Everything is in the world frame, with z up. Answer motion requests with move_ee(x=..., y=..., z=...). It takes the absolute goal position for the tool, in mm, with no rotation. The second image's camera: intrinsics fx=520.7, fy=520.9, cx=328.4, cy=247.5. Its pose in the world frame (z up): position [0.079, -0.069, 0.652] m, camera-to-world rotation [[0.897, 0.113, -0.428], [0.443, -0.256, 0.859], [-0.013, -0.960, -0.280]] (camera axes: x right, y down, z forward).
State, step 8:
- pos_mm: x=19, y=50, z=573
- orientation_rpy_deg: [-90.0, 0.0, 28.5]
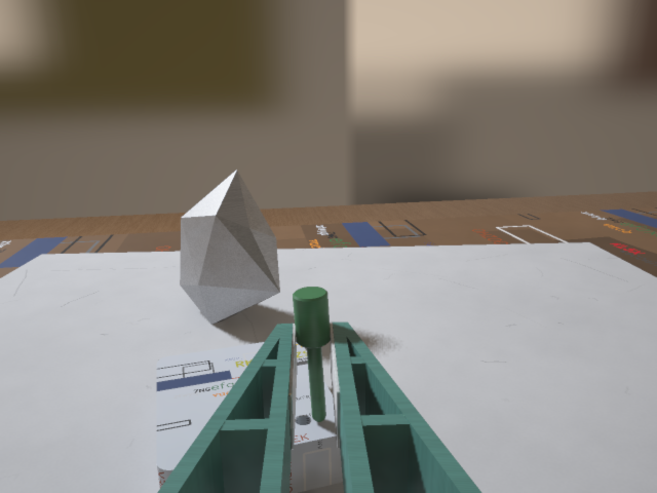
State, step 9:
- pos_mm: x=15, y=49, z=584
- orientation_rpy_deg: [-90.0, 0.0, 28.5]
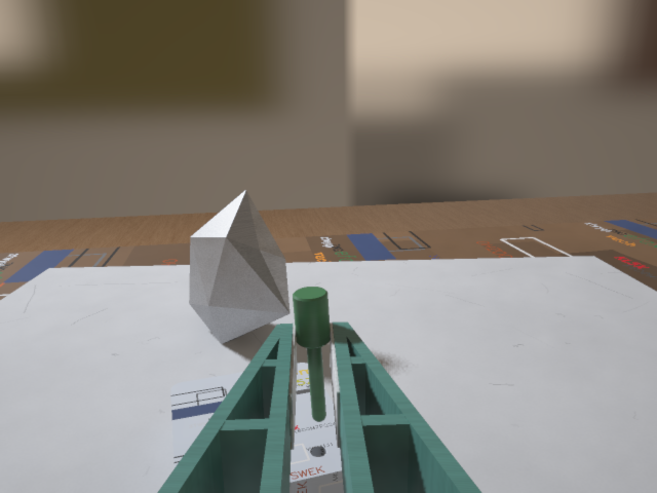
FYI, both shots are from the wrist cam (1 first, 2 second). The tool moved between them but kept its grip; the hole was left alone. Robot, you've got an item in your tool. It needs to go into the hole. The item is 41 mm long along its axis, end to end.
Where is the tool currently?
x=15, y=49, z=584

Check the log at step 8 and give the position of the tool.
x=19, y=50, z=573

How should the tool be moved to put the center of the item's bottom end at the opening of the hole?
move_ee(x=15, y=49, z=573)

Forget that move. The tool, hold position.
move_ee(x=15, y=49, z=584)

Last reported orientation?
[-90.0, 0.0, 28.5]
